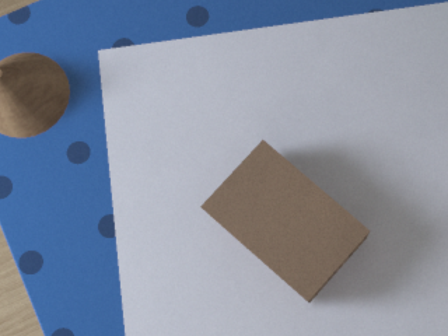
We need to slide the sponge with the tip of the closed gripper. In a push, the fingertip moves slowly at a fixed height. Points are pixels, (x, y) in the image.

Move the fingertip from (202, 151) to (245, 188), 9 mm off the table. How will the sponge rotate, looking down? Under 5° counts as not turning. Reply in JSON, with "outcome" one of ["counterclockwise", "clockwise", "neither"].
{"outcome": "neither"}
